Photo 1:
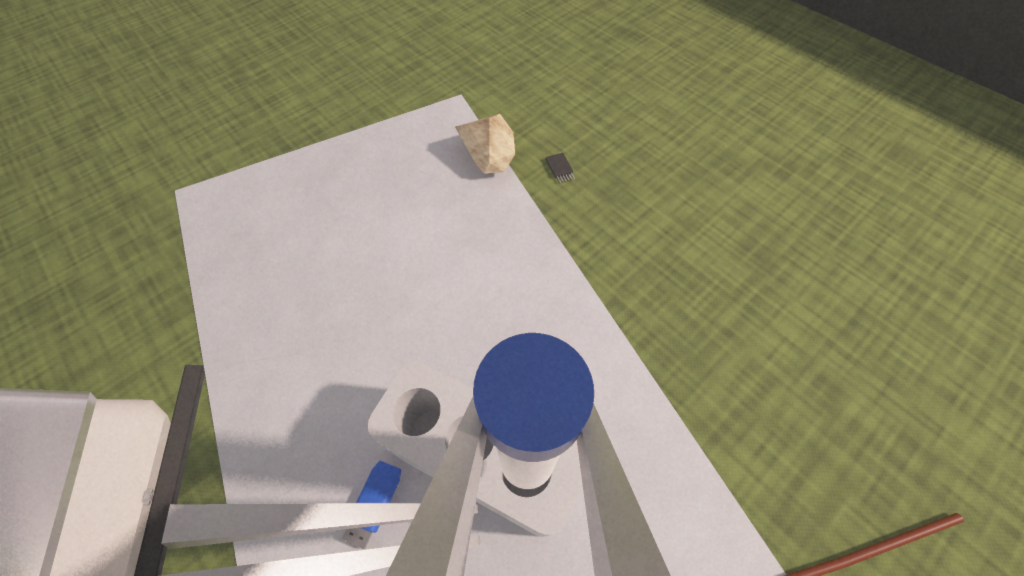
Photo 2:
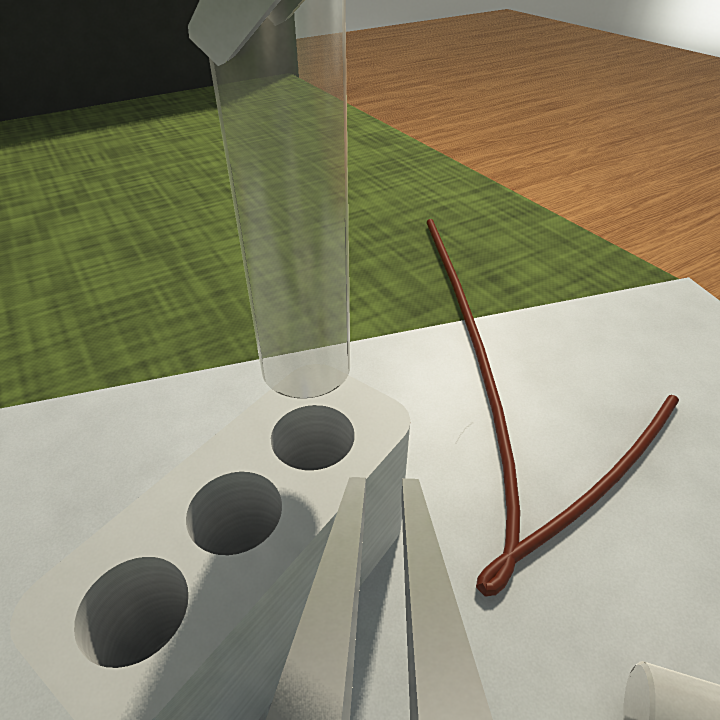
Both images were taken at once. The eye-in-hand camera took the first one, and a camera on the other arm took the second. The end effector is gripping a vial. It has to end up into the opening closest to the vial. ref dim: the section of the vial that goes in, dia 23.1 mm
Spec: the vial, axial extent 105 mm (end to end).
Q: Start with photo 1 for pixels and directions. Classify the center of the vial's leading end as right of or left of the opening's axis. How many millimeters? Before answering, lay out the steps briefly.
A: Tip at [527, 460], opening at [526, 469]
Gap along the axis ≈ 27.0 mm
Pushed straight in, it lands at [526, 469]
Its miss has a component of 0.2 px right
Scale that way ≈ 2.08 px/mm
Offset = 0.2 / 2.08 = 0.1 mm
Answer: 0.1 mm right
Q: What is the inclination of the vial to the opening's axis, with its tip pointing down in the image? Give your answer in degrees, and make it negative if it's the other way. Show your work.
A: Tip at [527, 460]
50 mm back along its center line: [529, 436]
If it were straight, that would be at [528, 435]
The difference has a component of 1.1 px down in the image
At about 3.08 px/mm, that's 1.1 / 3.08 = 0.4 mm
Its top leans asin(0.4 / 50) = 0° that way
Answer: 0
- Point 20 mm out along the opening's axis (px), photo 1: [526, 462]
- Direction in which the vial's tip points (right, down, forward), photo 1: [0.02, 0.49, 0.87]
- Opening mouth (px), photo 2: [312, 435]
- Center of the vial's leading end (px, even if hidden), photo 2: [306, 369]
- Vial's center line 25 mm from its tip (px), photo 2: [299, 290]
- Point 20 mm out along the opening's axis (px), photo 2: [308, 388]
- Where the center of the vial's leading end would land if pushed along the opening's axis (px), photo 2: [313, 435]
